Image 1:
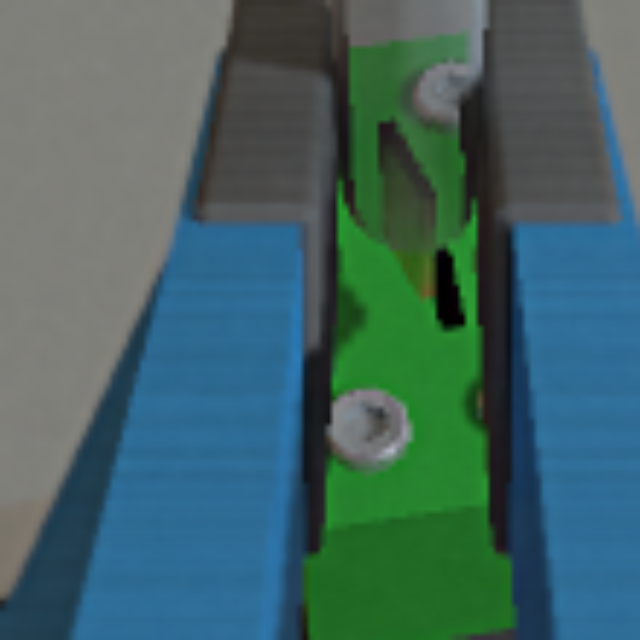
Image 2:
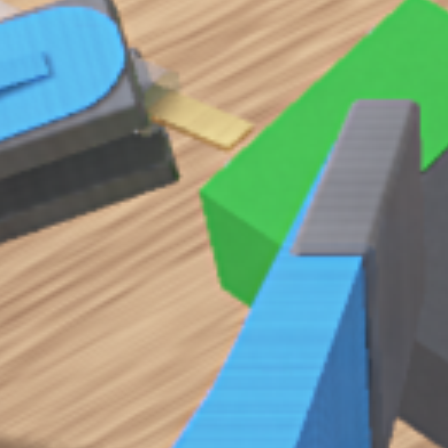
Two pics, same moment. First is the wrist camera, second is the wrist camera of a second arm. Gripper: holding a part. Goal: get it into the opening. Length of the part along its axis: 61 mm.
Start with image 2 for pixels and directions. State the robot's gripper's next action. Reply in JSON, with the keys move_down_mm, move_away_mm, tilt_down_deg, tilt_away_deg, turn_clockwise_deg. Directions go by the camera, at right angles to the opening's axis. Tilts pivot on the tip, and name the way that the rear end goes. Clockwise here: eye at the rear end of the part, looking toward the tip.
{"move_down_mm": -3.3, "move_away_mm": -1.3, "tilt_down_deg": -10, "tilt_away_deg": 3, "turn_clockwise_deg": 17}
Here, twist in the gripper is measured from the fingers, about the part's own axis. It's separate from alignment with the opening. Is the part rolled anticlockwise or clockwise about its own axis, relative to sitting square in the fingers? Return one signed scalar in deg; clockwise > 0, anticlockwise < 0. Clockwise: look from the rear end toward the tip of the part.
-27
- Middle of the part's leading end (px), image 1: [407, 262]
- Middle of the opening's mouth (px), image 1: [445, 288]
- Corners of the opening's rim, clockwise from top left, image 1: [423, 250], [450, 246], [467, 327], [440, 331]
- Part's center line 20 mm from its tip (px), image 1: [407, 106]
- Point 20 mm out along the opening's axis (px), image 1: [446, 85]
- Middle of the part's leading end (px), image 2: [241, 138]
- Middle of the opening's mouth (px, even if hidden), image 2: [303, 141]
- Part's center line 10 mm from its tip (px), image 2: [163, 105]
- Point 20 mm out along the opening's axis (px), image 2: [164, 52]
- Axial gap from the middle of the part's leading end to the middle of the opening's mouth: 7 mm
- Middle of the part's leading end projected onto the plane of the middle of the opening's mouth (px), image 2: [290, 170]
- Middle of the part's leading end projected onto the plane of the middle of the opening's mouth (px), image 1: [408, 328]
